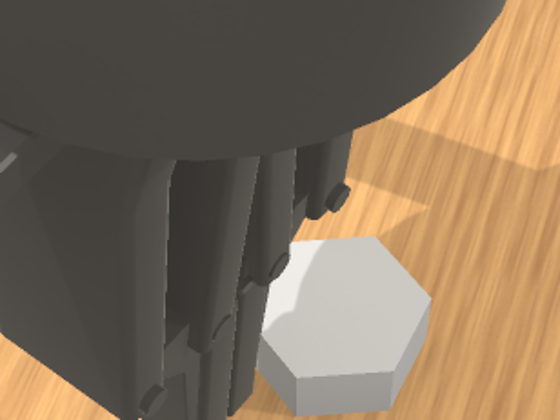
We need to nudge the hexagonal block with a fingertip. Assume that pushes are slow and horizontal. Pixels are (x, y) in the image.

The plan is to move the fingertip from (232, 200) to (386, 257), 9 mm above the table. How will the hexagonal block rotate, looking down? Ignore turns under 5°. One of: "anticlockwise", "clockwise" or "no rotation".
clockwise
